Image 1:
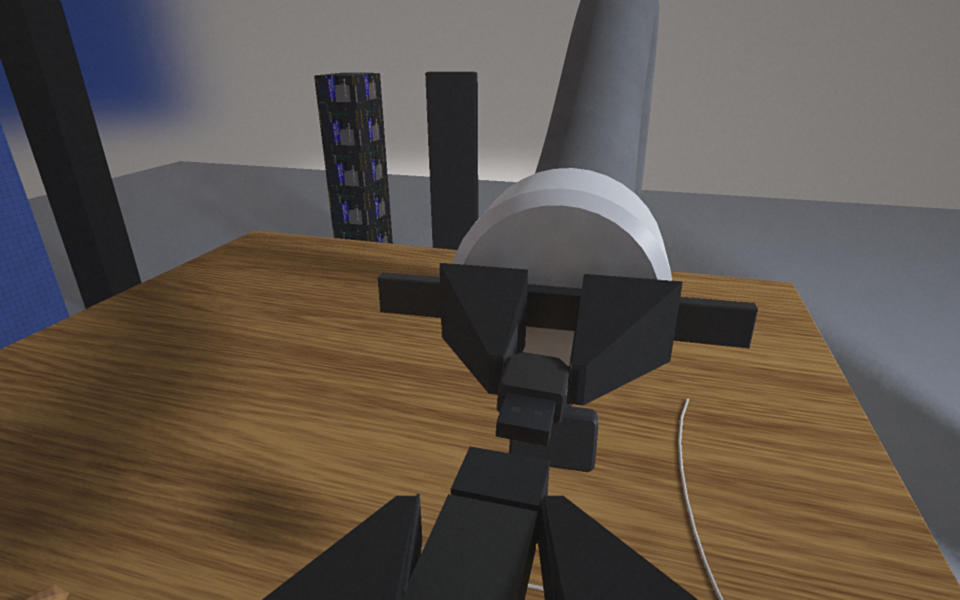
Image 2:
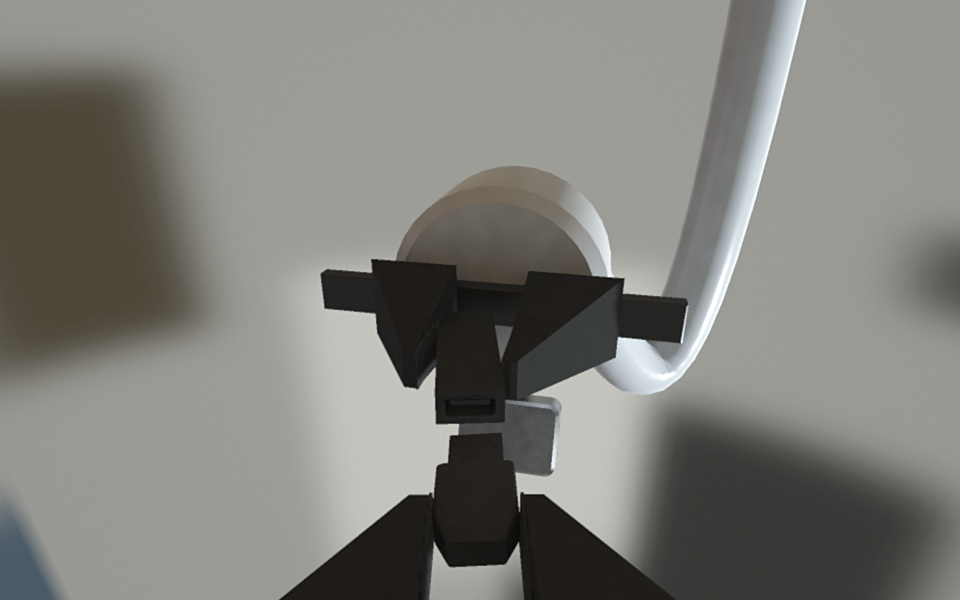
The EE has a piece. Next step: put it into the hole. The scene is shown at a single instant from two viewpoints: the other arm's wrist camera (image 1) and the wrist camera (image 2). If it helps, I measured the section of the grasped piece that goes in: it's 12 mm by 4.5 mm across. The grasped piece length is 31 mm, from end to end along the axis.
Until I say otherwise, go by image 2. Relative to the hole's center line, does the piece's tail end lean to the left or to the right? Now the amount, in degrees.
2° left
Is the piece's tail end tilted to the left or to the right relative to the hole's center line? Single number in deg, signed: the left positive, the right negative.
2
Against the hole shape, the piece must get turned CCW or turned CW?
CW
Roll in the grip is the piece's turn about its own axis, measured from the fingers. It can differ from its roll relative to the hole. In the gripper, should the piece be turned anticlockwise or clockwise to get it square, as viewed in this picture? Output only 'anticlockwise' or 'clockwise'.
clockwise
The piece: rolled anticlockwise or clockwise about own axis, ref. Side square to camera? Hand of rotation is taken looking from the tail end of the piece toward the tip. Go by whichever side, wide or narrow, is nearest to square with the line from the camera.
anticlockwise
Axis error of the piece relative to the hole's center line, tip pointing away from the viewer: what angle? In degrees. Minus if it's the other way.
0
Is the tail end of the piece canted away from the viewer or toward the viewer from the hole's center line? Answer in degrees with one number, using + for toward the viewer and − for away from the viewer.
0
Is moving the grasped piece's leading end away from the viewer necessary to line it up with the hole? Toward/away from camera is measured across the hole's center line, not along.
no
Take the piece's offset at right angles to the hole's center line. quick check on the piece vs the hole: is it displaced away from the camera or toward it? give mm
away from the camera, 3.3 mm
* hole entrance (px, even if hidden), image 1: [508, 471]
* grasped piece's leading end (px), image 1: [522, 434]
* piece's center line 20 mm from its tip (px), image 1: [534, 386]
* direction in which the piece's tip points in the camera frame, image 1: [-0.22, 0.39, -0.90]
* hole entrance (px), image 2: [470, 407]
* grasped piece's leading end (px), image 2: [476, 441]
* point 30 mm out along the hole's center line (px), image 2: [475, 497]
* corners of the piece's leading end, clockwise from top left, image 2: [449, 434], [502, 431], [502, 447], [451, 450]
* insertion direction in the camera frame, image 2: [-0.05, -0.40, 0.92]
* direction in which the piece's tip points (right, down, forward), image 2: [-0.01, -0.40, 0.92]
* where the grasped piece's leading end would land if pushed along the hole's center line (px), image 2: [474, 418]
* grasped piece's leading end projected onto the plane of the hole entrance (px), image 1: [514, 459]
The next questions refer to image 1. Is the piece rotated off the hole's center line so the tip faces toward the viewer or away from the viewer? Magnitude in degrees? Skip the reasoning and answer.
1° toward
